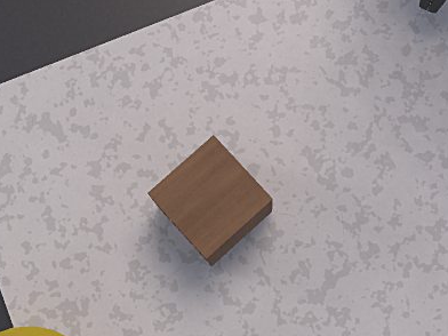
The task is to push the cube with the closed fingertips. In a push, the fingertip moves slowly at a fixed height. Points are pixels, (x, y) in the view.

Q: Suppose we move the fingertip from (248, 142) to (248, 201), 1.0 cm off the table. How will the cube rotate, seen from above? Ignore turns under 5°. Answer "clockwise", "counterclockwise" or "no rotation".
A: clockwise

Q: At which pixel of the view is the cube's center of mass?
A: (212, 202)

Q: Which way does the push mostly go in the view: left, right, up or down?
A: down
